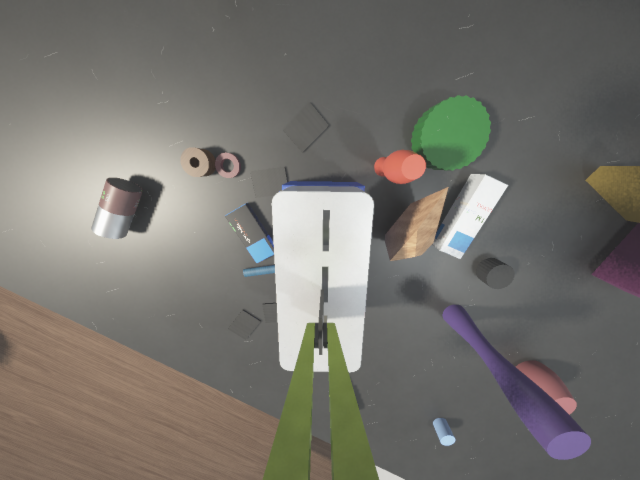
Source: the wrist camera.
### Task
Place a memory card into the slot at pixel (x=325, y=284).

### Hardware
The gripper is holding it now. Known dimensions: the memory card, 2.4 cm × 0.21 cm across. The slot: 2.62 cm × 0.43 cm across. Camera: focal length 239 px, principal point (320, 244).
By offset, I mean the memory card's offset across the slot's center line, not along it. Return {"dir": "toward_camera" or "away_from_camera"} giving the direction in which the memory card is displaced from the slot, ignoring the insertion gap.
{"dir": "away_from_camera"}
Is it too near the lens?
No
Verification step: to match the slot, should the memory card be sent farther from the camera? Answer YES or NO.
NO
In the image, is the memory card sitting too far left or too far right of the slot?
Left
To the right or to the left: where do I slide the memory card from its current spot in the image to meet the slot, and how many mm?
To the right, 1.6 mm
